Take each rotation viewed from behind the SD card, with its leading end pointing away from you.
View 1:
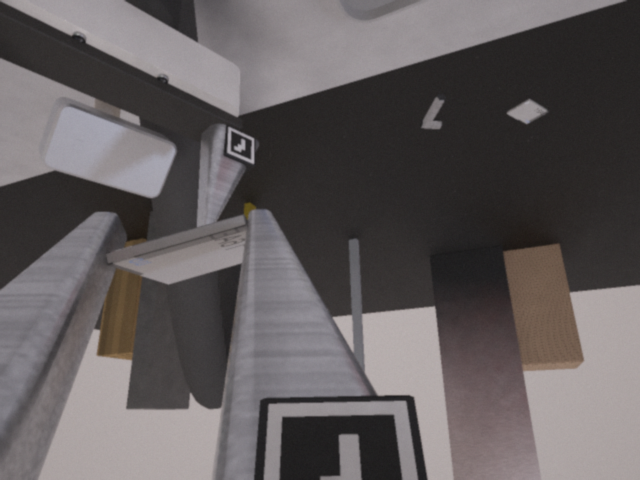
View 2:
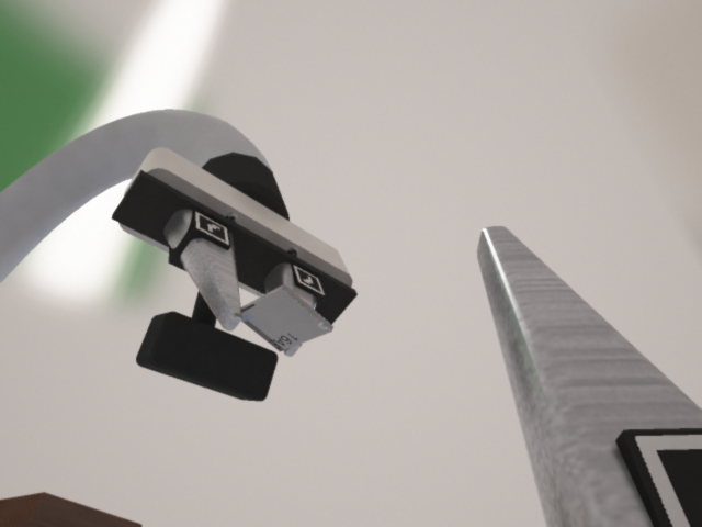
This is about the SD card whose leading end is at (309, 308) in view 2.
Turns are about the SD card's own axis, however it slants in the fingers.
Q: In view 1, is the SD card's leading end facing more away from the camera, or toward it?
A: away
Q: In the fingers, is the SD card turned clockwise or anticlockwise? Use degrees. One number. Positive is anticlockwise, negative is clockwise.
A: +15
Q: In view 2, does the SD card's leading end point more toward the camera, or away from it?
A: toward
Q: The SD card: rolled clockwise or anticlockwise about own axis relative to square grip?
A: anticlockwise
